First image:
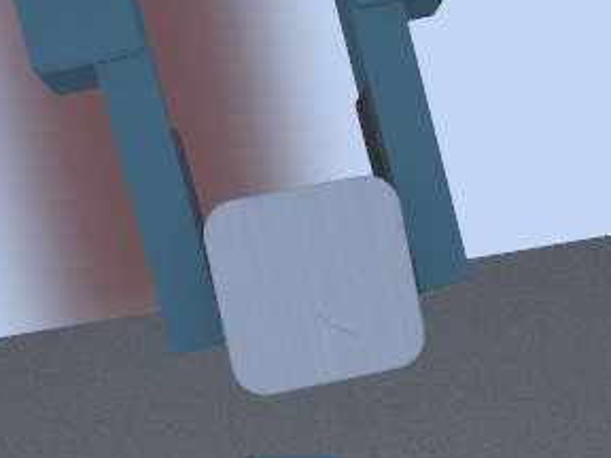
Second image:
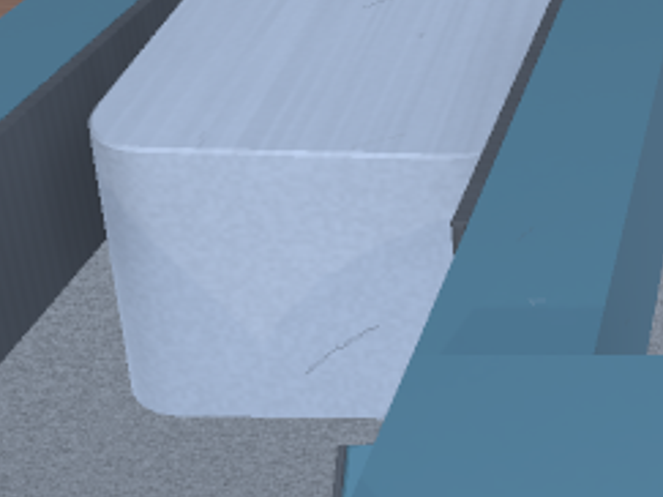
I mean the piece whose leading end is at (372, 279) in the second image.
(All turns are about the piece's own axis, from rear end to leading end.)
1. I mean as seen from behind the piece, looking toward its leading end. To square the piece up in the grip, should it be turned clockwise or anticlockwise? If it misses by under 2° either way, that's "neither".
clockwise
